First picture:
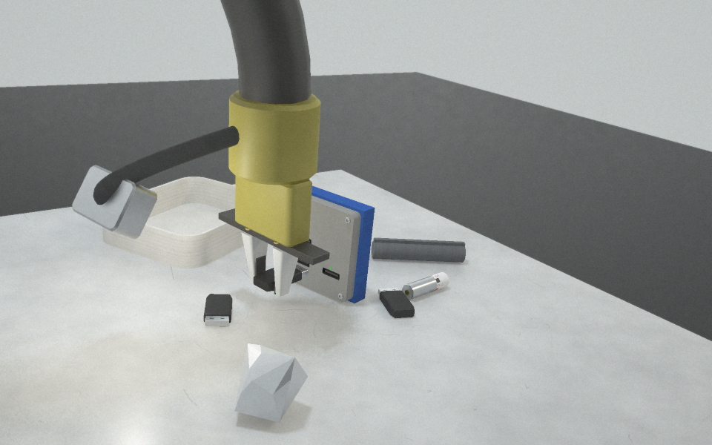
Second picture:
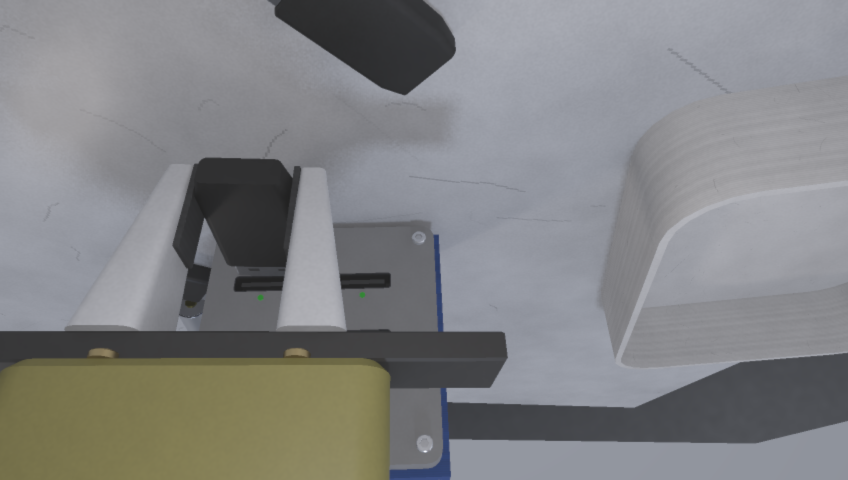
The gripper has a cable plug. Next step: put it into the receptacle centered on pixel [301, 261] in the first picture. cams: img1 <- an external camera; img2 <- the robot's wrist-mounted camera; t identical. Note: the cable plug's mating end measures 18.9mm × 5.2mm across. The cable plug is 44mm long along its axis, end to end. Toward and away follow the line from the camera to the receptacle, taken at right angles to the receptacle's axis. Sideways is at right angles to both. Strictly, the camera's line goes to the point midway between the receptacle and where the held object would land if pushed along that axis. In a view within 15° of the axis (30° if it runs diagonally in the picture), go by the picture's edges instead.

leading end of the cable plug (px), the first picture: (300, 268)
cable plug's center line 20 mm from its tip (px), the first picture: (282, 275)
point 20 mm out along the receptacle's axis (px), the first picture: (286, 267)
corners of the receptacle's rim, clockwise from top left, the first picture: (293, 255), (309, 261), (309, 267), (293, 260)
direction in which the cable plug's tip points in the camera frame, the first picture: [0.67, -0.24, 0.70]
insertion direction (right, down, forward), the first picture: [0.62, -0.23, 0.75]
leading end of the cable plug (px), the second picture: (272, 268)
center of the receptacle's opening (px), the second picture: (362, 280)
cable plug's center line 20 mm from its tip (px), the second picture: (259, 230)
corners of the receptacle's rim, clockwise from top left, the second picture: (335, 274), (390, 273), (390, 287), (335, 288)
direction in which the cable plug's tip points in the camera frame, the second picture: [-0.07, 0.54, 0.84]
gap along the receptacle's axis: 28 mm
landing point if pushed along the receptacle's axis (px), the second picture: (292, 307)
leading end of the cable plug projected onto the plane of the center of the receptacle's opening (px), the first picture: (322, 260)

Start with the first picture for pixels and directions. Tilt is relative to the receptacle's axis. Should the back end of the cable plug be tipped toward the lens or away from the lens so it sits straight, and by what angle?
Toward the lens, 4°

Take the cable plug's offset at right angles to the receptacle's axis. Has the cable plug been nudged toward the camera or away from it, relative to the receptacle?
Toward it

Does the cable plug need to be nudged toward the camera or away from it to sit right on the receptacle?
Away from it

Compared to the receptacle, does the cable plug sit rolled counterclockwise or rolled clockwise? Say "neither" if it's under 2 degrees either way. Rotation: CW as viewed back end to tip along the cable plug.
neither
